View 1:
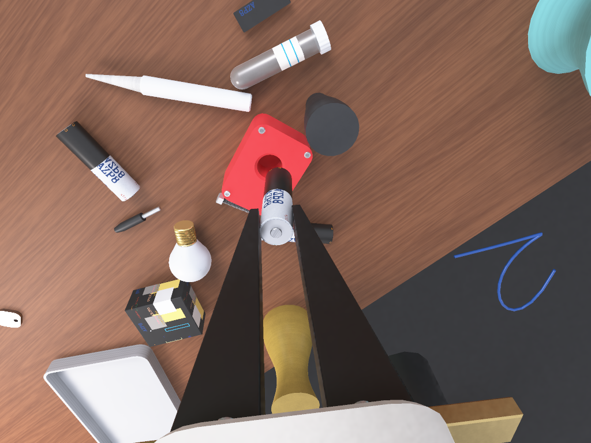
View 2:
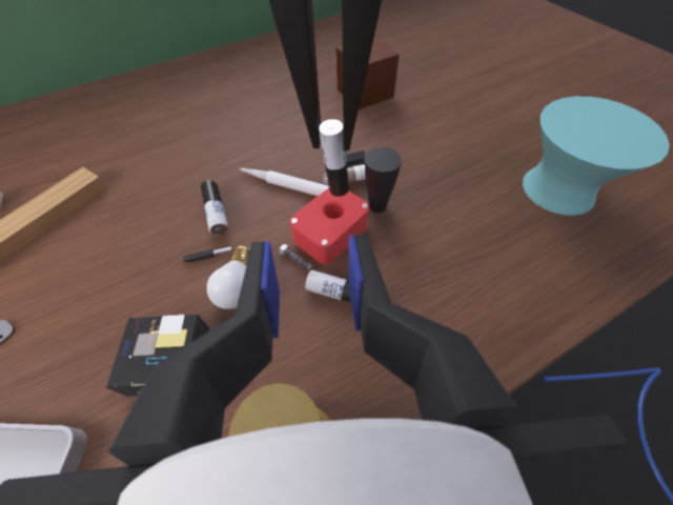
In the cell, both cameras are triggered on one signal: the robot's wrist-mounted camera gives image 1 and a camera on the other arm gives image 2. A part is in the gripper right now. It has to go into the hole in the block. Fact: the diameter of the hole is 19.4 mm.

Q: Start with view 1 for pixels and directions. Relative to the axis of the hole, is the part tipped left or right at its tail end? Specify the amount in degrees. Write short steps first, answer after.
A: Tip at (278, 179)
50 mm back along its center line: (276, 217)
If it were straight, that would be at (283, 215)
The difference has a component of 6.7 px left
At about 1.74 px/mm, that's 6.7 / 1.74 = 3.9 mm
Its tail end leans asin(3.9 / 50) = 4° that way, so its tip points right
Final answer: left, 4 degrees
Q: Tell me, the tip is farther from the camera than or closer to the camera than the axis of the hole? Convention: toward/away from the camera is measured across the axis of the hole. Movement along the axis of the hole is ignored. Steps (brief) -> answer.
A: View 1: tip at (278, 179), hole at (269, 167)
View 2: tip at (339, 189), hole at (334, 209)
Let g be the gap along the axis, d the offset away from view 1's camera, and s the offset to the right in view 1
s ≈ 5.4 mm
In view 1 it looks 8.3 mm out along the axis: 0.39 g + 0.92 d - 0.02 s = 8.3
In view 2 it looks 17.8 mm out along the axis: 0.66 g - 0.74 d - 0.12 s = 17.8
Solving: g = 25.9 mm, d = -1.8 mm
Final answer: closer
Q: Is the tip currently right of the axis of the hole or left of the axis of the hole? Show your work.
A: Tip at (278, 179), hole at (269, 167)
Gap along the axis ≈ 25.9 mm
Pushed straight in, it lands at (276, 164)
Its miss has a component of 7.2 px right
Scale that way ≈ 1.33 px/mm
Offset = 7.2 / 1.33 = 5.4 mm
Final answer: right
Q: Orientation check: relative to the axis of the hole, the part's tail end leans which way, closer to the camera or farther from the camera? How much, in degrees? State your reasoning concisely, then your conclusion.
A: If it were straight, the part would be seen about 25° from end-on
It's seen about 26° from end-on
Its tail end leans 26 - 25 = 1° farther from the camera, so its tip points closer to the camera
Final answer: farther, 1 degree
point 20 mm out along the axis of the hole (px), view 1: (270, 178)
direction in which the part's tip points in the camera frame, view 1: [-0.02, -0.54, 0.84]
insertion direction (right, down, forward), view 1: [-0.09, -0.52, 0.85]
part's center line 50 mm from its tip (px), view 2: (333, 143)
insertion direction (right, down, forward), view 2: [0.03, 0.56, 0.83]
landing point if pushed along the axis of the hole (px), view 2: (339, 209)
